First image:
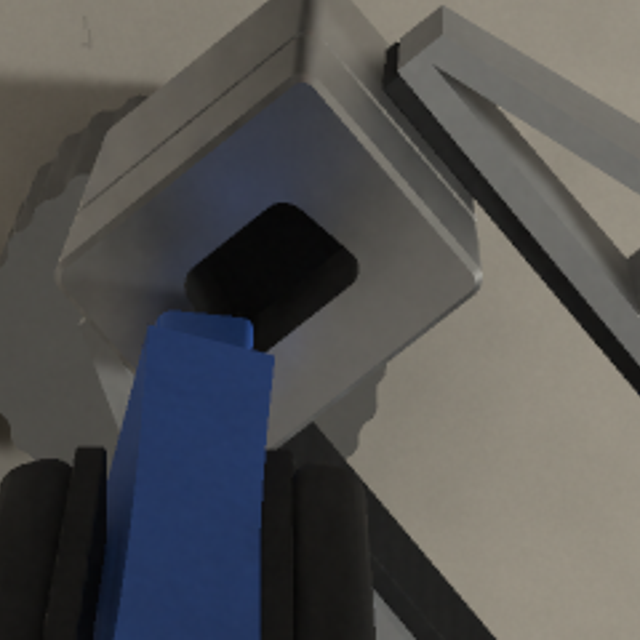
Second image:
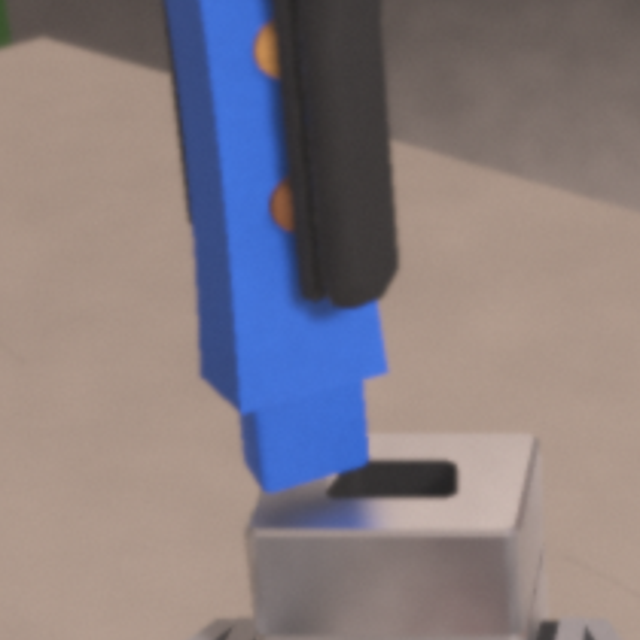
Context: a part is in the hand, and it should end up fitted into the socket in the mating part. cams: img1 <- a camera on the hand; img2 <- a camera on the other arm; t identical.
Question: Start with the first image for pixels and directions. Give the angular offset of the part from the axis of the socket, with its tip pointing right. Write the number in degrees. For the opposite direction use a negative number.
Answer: -2.7
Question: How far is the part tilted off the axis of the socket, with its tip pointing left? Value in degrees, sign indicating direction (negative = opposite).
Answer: +2.7
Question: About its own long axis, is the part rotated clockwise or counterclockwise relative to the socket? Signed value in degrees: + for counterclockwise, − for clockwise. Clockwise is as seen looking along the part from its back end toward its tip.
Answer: +35.3
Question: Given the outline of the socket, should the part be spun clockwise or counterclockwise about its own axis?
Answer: clockwise
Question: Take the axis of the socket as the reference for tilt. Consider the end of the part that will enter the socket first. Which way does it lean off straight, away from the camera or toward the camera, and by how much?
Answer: Toward the camera, 1.5°
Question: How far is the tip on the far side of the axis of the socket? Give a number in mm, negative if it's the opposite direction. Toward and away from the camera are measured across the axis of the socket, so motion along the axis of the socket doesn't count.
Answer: +5.2
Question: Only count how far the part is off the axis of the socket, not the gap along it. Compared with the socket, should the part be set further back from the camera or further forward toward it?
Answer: Further forward
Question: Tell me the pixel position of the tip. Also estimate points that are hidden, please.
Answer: (191, 375)
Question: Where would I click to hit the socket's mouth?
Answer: (266, 280)
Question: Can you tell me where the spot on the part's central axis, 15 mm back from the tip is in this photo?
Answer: (179, 519)
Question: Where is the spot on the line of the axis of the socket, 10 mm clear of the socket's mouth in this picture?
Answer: (256, 356)
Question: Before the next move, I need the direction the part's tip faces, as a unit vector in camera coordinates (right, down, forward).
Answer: [0.01, -0.16, 0.99]
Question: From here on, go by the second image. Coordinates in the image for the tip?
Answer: (303, 464)
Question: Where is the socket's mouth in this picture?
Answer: (396, 479)
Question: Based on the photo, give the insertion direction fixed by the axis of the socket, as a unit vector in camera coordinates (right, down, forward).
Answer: [0.00, 0.90, 0.44]
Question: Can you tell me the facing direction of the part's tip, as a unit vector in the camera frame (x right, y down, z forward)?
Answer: [-0.01, 0.87, 0.49]
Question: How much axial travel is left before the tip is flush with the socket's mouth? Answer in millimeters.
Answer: 1.6 mm
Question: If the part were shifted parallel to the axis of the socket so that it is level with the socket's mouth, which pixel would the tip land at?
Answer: (305, 485)
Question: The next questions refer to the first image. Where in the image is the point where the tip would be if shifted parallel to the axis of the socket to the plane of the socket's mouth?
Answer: (193, 362)
